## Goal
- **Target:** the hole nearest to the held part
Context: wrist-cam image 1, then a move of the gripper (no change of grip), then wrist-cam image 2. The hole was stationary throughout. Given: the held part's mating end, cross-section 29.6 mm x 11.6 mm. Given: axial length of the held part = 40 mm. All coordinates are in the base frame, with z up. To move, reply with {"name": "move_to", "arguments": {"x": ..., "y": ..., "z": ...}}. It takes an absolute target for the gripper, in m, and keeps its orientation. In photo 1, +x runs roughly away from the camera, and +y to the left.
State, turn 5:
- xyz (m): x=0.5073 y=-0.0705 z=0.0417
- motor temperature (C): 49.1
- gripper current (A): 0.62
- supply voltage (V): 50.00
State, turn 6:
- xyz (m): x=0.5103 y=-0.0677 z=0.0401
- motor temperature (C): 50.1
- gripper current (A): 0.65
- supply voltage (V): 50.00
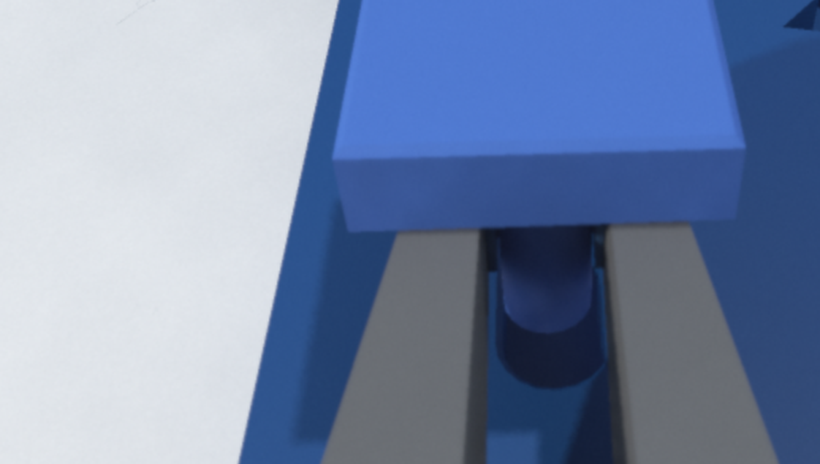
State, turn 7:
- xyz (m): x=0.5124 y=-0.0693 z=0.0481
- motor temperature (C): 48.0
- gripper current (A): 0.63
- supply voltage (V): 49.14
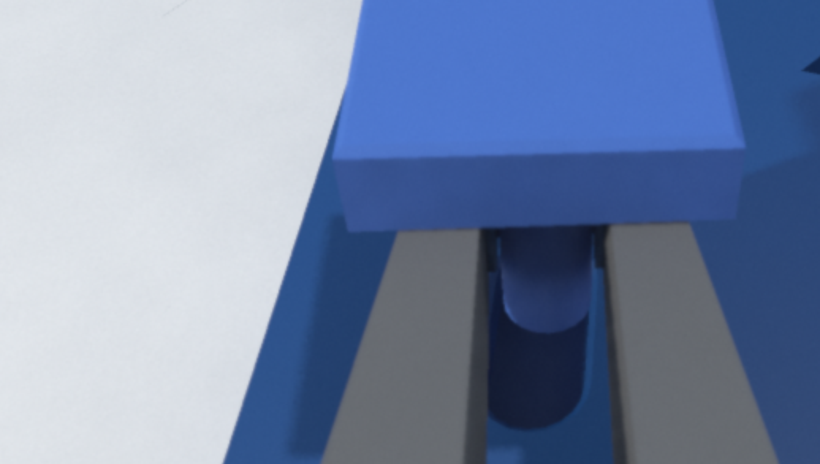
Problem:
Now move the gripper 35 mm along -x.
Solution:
{"name": "move_to", "arguments": {"x": 0.4774, "y": -0.0693, "z": 0.0481}}
